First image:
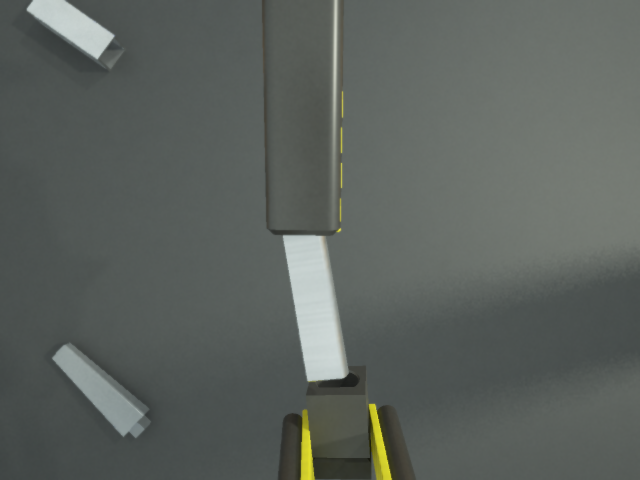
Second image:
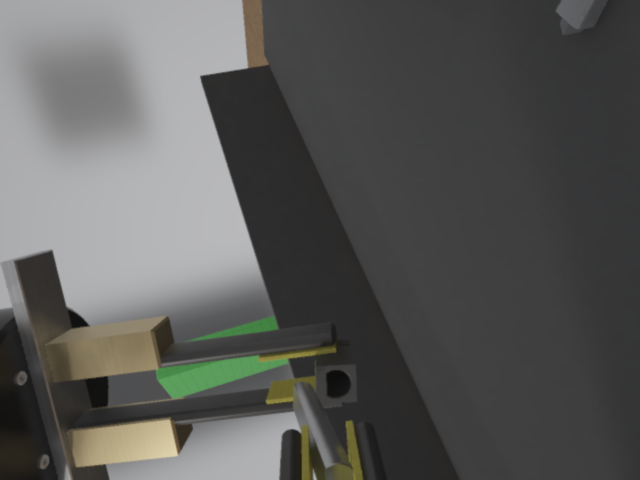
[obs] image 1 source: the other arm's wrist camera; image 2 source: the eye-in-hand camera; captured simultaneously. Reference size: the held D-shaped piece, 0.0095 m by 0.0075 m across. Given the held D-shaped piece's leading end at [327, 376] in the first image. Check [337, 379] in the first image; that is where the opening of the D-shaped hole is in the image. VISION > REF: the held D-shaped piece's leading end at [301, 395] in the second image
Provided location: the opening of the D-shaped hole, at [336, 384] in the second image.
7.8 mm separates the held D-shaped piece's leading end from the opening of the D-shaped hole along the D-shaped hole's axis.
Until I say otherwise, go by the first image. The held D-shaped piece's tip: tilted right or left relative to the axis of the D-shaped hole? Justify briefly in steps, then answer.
Tip at [327, 376]
20 mm back along its center line: [312, 287]
If it were straight, that would be at [320, 290]
The difference has a component of 7.6 px left
At about 4.61 px/mm, that's 7.6 / 4.61 = 1.6 mm
Its tail end leans asin(1.6 / 20) = 5° that way, so its tip points right
So: right

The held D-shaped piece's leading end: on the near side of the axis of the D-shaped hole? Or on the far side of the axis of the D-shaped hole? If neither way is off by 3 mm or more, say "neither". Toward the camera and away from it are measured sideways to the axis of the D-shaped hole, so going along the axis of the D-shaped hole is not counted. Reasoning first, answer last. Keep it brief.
The first image: tip at [327, 376], D-shaped hole at [337, 379]
The second image: tip at [301, 395], D-shaped hole at [336, 384]
Let g be the gap along the axis, d the offset away from the first image's camera, and s the offset to the right in the first image
s ≈ -2.2 mm
In the first image it looks 0.9 mm out along the axis: 0.88 g + 0.48 d + 0.01 s = 0.9
In the second image it looks -12.2 mm across the axis (right is positive): 1.0 d = -12.2
Solving: g = 7.7 mm, d = -12.2 mm
So: near side

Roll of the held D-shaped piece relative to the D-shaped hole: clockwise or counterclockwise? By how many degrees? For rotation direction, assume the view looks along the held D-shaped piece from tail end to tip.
clockwise, 5°

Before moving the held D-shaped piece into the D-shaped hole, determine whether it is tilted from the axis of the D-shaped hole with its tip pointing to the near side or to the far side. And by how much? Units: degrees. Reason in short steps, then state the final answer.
Tip at [327, 376]
20 mm back along its center line: [312, 287]
If it were straight, that would be at [320, 290]
The difference has a component of 4.8 px to the far side
At about 1.4 px/mm, that's 4.8 / 1.4 = 3.4 mm
Its tail end leans asin(3.4 / 20) = 10° that way, so its tip points to the near side
So: near side, 10°
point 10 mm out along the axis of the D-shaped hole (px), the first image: [334, 342]
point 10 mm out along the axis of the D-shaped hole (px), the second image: [338, 398]
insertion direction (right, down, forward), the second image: [-0.03, -0.15, 0.99]
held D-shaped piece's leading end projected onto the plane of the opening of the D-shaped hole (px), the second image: [301, 384]
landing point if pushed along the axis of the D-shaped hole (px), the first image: [330, 408]

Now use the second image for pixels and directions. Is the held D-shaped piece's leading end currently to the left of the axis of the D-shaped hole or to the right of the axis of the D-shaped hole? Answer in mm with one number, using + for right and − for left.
-12.4
